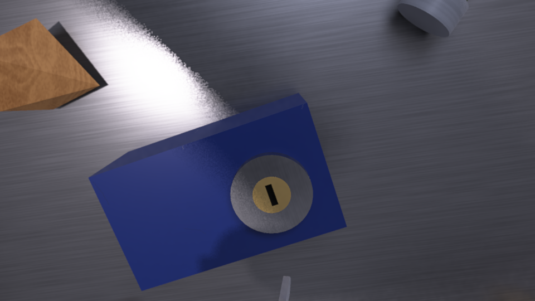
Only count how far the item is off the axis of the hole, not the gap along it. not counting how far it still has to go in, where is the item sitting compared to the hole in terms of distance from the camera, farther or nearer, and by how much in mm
farther, 20.9 mm
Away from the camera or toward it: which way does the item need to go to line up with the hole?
toward
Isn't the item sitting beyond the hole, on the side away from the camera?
Yes
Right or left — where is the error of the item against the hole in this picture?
Right
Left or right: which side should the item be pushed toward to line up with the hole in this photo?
left
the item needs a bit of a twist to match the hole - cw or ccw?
ccw
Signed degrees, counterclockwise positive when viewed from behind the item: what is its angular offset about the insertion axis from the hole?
-19.3
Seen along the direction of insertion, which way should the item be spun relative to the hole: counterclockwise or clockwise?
It should be spun counterclockwise.
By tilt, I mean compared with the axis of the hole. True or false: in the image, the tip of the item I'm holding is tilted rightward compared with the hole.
True
